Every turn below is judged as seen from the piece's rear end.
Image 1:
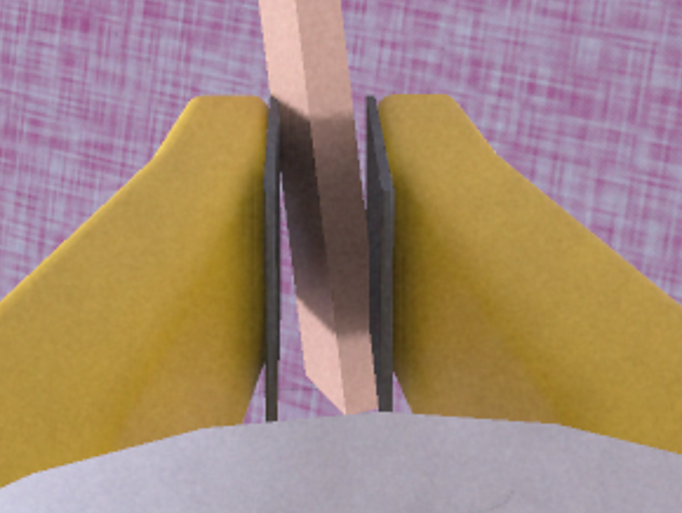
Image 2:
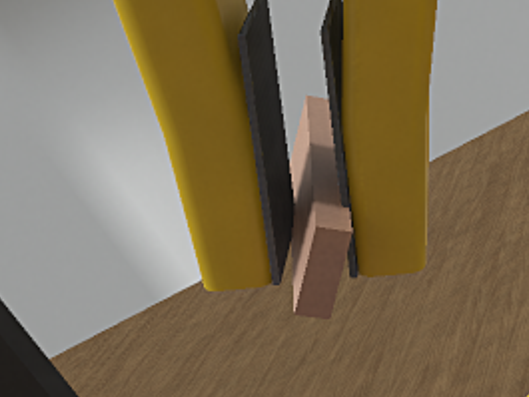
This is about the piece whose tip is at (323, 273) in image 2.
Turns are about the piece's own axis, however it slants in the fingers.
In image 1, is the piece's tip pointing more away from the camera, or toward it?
Away
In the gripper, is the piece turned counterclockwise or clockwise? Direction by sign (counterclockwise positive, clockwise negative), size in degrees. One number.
18
